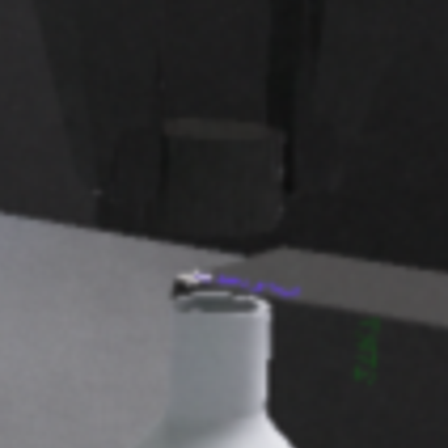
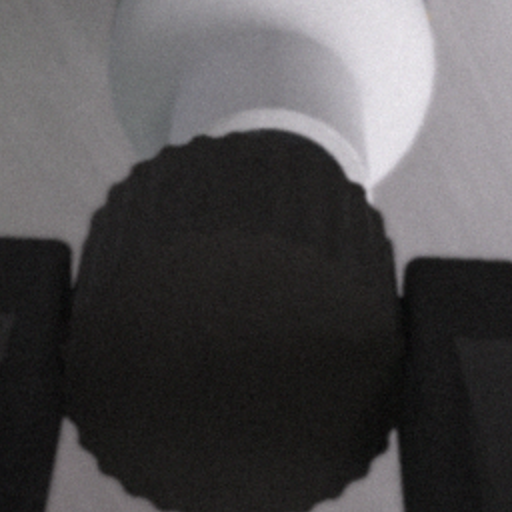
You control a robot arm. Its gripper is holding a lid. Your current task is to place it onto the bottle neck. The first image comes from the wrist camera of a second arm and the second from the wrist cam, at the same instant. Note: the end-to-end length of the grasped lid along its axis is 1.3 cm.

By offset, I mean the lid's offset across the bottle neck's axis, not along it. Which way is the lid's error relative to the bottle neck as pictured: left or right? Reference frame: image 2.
Left

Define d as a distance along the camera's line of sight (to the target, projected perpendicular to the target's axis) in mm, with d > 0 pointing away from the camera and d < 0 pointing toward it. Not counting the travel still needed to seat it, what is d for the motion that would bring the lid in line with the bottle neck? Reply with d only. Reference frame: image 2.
1
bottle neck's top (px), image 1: (220, 304)
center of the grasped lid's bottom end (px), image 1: (209, 222)
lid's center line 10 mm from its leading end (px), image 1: (212, 150)
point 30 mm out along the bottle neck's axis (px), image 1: (229, 90)
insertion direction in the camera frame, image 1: [-0.05, 0.94, 0.34]
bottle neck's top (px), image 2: (267, 206)
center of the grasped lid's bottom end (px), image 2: (236, 275)
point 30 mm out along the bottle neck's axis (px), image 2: (262, 450)
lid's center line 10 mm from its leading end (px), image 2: (233, 357)
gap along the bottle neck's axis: 0.012 m
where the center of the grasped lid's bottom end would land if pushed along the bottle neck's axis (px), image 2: (240, 194)
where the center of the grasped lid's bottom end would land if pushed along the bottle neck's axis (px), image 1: (205, 303)
